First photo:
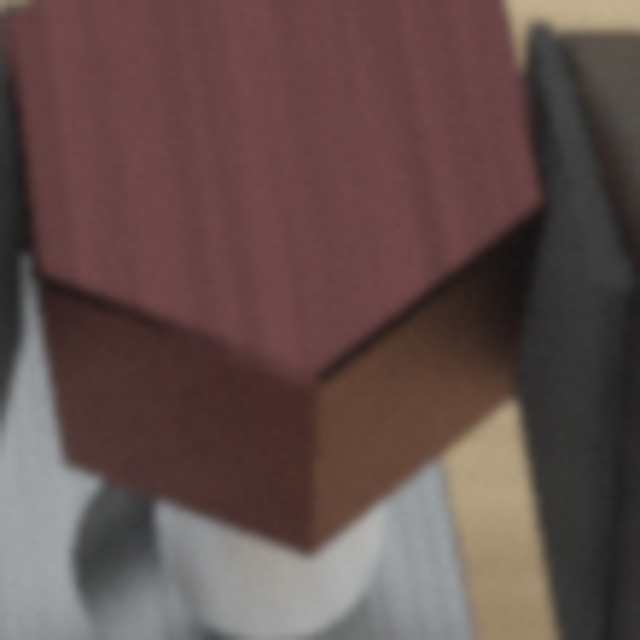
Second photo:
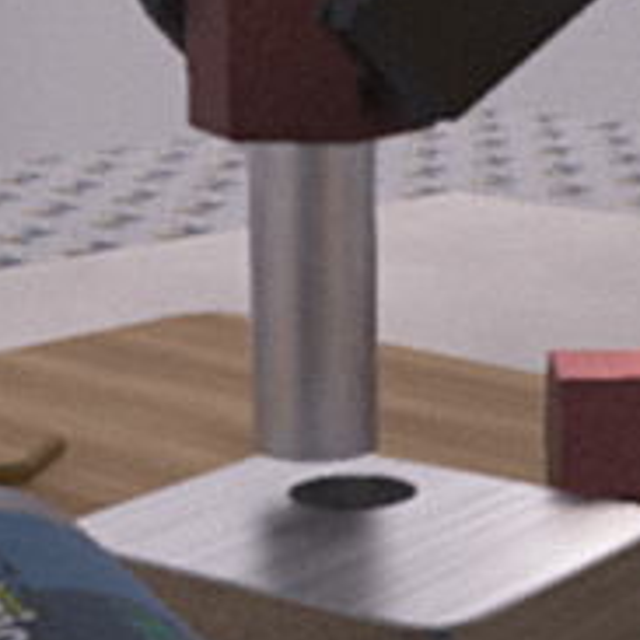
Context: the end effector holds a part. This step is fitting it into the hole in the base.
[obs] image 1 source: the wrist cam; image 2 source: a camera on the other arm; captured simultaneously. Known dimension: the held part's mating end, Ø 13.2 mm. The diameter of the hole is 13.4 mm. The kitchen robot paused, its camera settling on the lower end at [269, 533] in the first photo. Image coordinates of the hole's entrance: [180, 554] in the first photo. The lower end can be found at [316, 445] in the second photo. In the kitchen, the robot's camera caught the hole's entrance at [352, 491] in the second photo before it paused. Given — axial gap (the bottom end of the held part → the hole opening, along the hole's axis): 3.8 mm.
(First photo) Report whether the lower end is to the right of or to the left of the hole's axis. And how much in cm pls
right, 0.54 cm
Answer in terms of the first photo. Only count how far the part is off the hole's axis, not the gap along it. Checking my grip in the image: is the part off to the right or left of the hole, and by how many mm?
Right, 5.4 mm
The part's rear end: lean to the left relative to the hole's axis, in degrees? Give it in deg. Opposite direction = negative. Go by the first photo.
1
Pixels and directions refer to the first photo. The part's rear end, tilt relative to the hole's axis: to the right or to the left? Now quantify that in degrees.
left, 1°
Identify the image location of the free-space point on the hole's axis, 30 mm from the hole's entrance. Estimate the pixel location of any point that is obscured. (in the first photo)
[174, 366]
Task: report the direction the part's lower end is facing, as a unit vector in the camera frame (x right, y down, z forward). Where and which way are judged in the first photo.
[-0.03, 0.53, 0.85]
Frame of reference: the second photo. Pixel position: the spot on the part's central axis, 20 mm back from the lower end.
[313, 255]
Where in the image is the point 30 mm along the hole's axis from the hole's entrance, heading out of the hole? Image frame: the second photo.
[346, 200]
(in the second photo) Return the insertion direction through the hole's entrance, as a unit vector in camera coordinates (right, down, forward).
[0.02, 1.00, 0.09]
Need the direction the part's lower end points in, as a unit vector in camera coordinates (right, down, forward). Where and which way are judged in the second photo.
[0.02, 0.99, 0.11]
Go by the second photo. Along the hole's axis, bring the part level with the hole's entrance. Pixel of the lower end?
[316, 481]
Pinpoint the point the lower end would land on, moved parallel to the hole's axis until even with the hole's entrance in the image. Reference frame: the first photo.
[268, 554]
